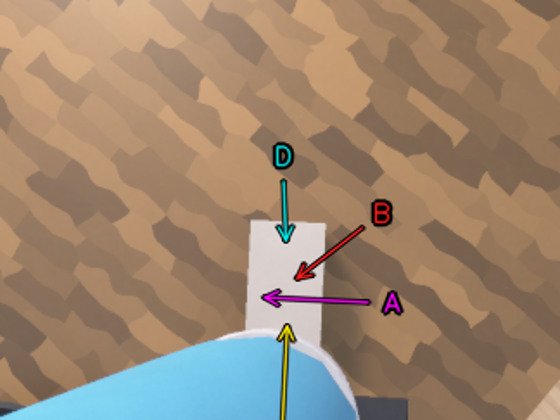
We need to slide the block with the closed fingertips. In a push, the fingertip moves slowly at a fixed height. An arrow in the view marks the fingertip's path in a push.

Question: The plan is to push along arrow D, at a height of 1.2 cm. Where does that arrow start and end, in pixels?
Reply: From (283, 181) to (285, 240)

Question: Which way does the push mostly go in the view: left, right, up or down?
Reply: down

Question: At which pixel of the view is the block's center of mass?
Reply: (286, 286)

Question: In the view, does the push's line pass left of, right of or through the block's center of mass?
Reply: Through it

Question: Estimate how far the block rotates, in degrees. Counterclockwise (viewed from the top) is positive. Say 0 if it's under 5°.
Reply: 0
